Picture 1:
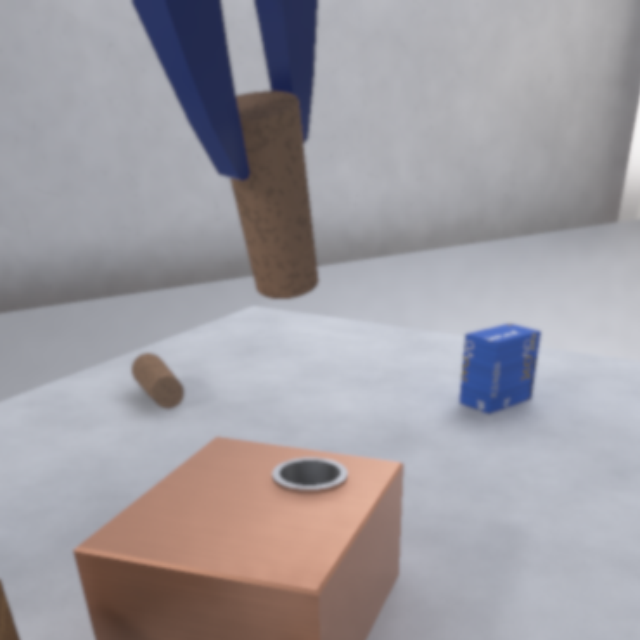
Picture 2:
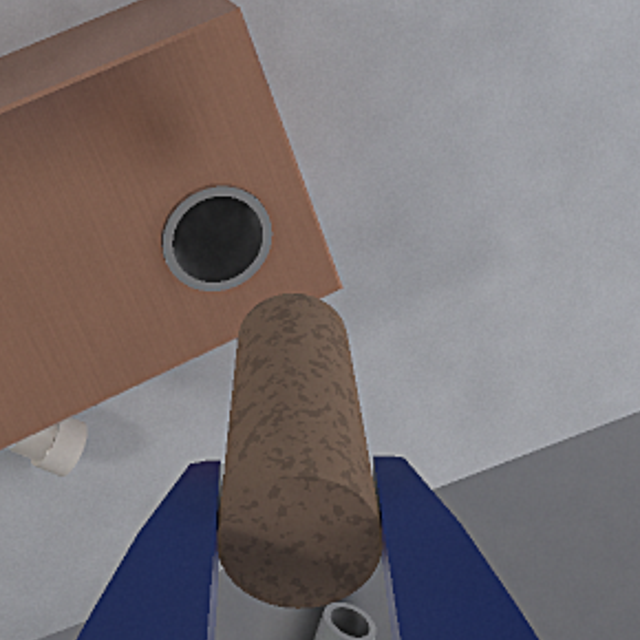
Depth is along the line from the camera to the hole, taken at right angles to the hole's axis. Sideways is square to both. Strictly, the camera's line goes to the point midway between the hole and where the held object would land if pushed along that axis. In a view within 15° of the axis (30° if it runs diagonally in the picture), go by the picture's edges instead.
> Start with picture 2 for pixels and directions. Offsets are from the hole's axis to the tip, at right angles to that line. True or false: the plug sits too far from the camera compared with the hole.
False
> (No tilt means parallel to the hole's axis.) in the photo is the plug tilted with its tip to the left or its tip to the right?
right
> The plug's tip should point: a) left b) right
a
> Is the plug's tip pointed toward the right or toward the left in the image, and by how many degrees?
Toward the right, 16°
